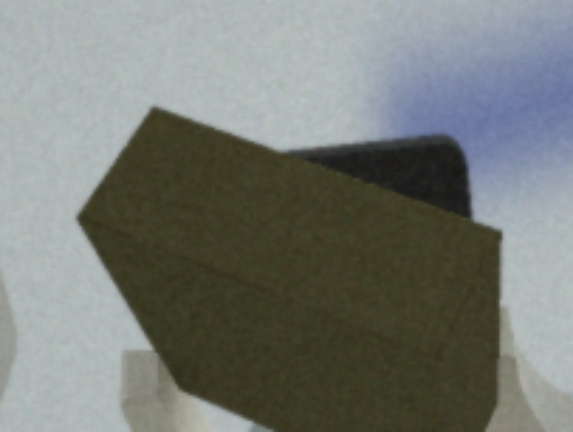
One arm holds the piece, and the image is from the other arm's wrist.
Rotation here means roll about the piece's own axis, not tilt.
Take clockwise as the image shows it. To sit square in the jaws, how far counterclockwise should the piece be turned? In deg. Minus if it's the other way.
31

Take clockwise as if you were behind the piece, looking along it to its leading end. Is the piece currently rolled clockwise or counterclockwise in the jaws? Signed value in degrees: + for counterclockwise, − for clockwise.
31

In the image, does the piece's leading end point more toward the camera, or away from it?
toward
